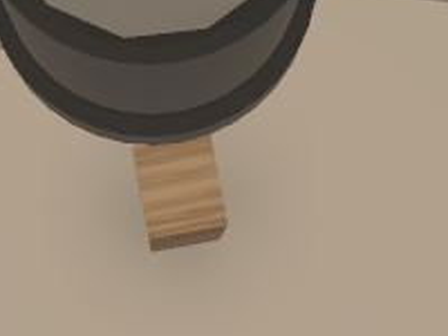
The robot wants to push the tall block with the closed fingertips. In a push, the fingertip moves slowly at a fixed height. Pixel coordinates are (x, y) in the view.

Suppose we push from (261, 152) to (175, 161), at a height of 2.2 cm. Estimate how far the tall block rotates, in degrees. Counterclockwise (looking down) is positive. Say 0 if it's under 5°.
38
